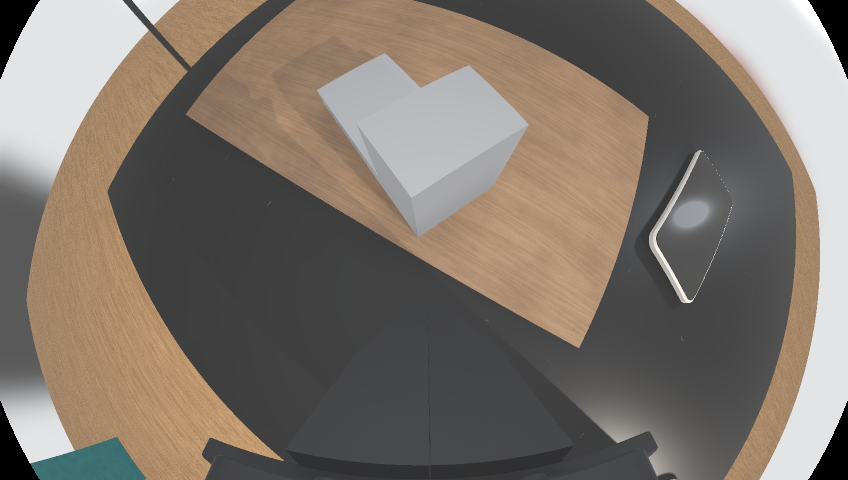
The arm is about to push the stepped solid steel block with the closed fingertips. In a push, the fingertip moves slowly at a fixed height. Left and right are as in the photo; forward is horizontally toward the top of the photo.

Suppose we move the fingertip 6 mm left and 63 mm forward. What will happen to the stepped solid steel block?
It slides along with almost no turn.

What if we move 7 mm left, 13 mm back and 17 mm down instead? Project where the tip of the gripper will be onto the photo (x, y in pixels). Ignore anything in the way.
(411, 345)

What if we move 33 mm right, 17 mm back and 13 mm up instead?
(533, 370)
